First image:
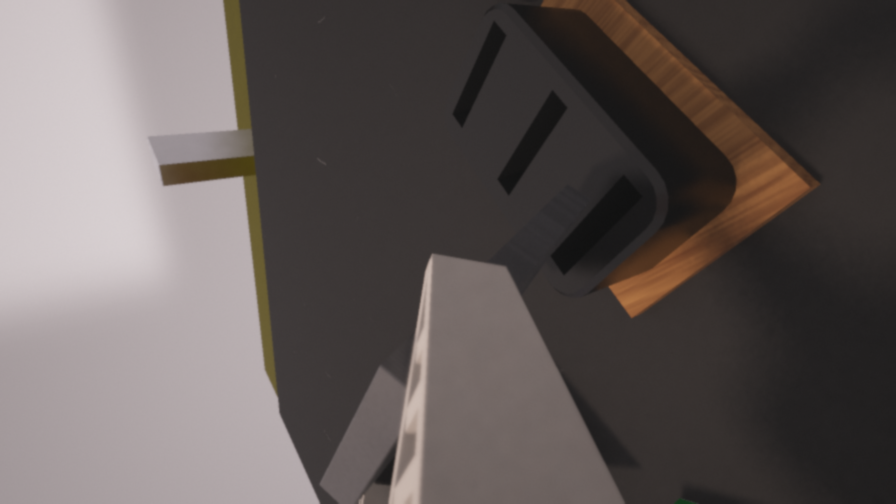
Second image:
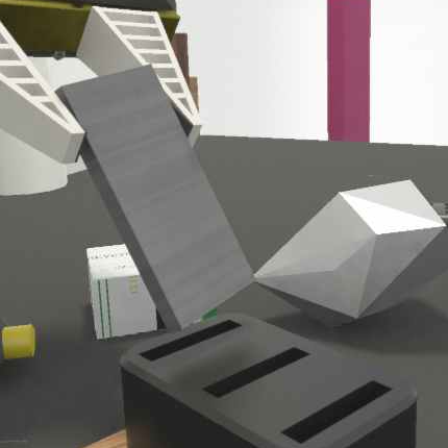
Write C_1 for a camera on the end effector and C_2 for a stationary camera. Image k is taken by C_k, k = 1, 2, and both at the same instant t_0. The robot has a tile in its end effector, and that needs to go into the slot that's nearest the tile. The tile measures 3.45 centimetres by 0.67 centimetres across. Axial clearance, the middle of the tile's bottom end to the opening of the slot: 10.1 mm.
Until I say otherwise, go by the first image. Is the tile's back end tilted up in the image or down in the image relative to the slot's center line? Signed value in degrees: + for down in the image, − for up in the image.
16

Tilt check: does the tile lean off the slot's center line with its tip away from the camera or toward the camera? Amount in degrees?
Away, 21 degrees

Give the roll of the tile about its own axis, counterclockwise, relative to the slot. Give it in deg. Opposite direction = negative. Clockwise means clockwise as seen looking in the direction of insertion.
8

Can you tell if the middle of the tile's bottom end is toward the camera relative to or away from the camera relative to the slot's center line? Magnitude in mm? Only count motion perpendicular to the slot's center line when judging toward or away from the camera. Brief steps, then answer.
The first image: tip at (544, 241), slot at (591, 229)
The second image: tip at (215, 305), slot at (192, 339)
Let g be the gap along the axis, d the offset away from the first image's camera, and s the offset downward in the first image
s ≈ -0.2 mm
In the first image it looks 12.3 mm out along the axis: 0.65 g + 0.76 d = 12.3
In the second image it looks 9.7 mm out along the axis: 0.91 g + 0.07 d + 0.41 s = 9.7
Solving: g = 10.2 mm, d = 7.5 mm
Answer: Away, 7.5 mm
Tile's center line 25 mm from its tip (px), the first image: (508, 282)
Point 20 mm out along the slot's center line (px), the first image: (537, 244)
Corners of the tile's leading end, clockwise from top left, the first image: (567, 183), (590, 198), (524, 291), (505, 278)
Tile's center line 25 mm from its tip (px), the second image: (180, 234)
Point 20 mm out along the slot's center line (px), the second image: (189, 279)
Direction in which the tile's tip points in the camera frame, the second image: [0.43, 0.90, 0.08]
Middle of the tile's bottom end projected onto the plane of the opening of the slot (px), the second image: (216, 335)
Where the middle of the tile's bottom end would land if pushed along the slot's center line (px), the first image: (570, 234)
